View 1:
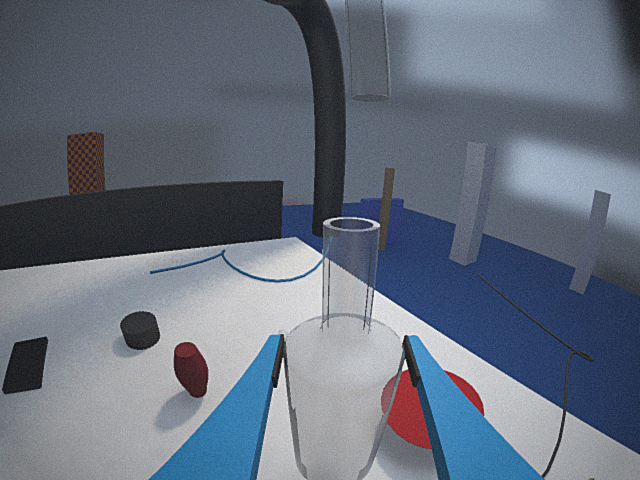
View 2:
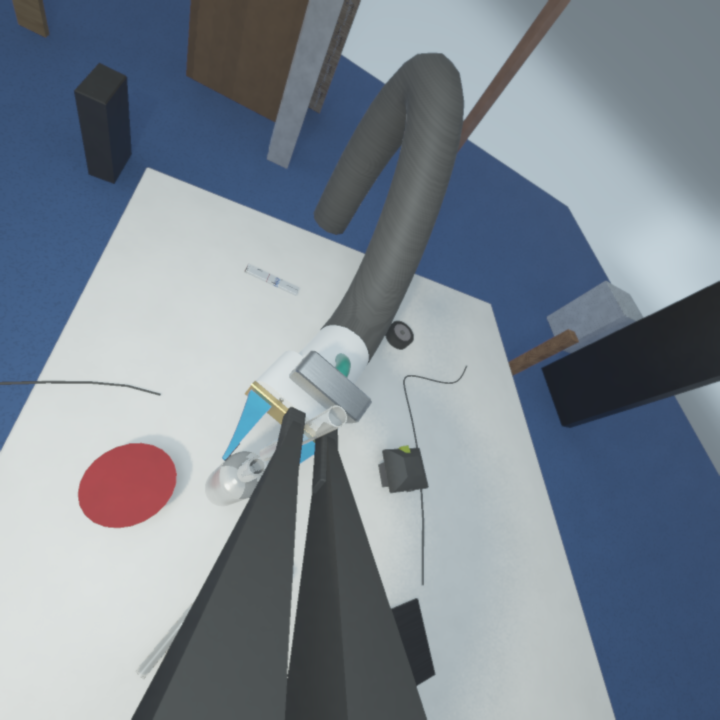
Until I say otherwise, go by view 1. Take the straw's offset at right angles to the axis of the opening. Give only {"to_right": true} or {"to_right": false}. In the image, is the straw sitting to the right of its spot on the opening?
{"to_right": true}

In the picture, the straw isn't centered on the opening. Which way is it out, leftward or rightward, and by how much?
Rightward, 3.6 mm

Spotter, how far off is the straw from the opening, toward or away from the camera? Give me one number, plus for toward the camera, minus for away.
+1.0 mm

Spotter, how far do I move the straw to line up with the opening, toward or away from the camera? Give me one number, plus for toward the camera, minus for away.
-1.0 mm

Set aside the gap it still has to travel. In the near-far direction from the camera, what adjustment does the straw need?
Move it farther from the camera.

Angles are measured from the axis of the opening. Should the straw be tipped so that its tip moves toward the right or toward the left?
Its tip should move toward the left.
